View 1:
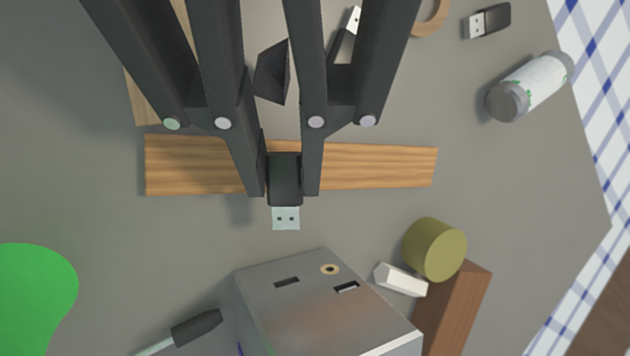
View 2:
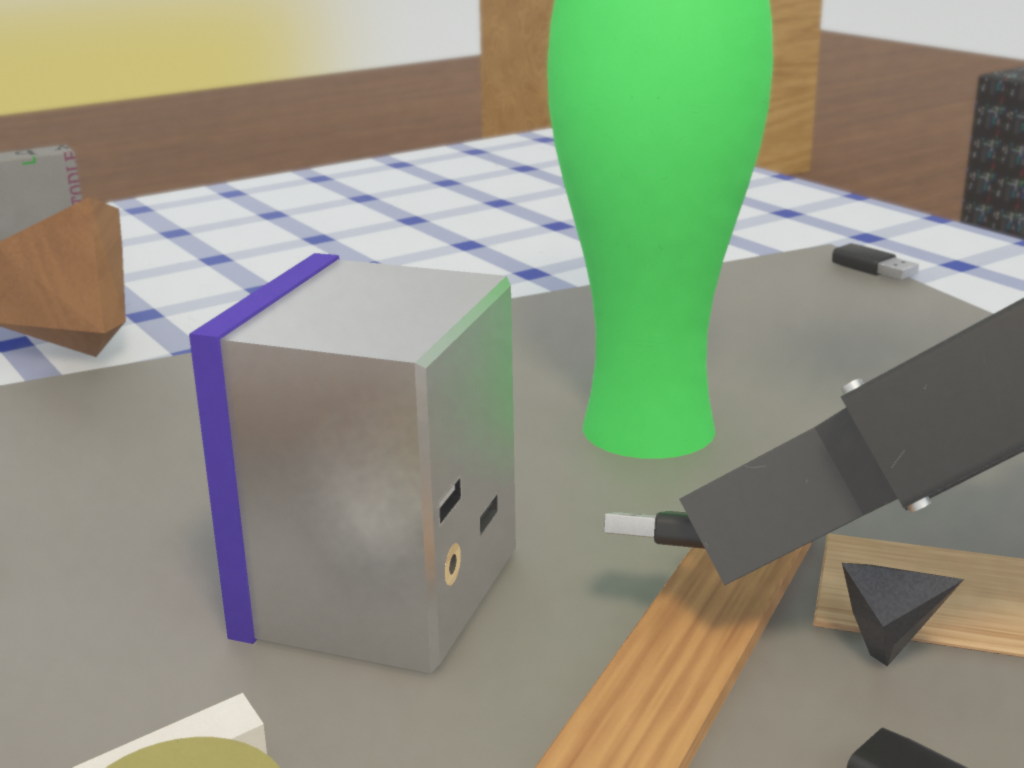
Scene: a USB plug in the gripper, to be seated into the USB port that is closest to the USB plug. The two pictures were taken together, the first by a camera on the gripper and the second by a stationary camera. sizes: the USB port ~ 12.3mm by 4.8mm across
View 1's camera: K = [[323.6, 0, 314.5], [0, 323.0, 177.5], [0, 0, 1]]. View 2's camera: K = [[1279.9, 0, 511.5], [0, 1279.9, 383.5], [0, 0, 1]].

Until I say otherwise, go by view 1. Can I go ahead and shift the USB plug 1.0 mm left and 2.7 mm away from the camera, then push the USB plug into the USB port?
No. Tilt the USB plug's rear end 3° away from the camera, pivoting on its tip. Roll it 27° counterclockwise, as seen from its rear end. Then make that move, and guide it straight in.
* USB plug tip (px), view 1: [286, 227]
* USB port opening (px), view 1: [286, 282]
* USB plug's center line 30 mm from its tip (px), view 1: [283, 163]
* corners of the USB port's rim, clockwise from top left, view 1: [272, 283], [296, 276], [300, 281], [276, 288]
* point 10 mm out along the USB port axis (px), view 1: [285, 264]
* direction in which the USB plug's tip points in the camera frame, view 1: [0.00, 0.94, 0.35]
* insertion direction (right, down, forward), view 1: [0.01, 0.95, 0.30]
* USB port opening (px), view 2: [488, 514]
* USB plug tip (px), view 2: [609, 522]
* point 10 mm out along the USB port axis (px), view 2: [527, 520]
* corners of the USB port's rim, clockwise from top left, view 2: [497, 494], [497, 511], [480, 535], [479, 517]
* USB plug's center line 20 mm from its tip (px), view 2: [694, 530]
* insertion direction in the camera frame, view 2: [-0.95, -0.12, 0.30]
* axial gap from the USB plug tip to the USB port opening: 30.2 mm
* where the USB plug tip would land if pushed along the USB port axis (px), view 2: [488, 503]
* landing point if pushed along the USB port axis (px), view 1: [288, 285]

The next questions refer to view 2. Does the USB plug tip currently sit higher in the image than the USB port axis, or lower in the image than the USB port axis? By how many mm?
higher, 2.5 mm

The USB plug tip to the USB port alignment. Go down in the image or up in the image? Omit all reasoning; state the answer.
down

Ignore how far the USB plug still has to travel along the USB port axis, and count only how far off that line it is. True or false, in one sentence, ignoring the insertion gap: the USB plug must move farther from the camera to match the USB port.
True, it must move farther from the camera.

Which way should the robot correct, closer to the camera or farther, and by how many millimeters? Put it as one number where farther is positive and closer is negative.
+1.4 mm
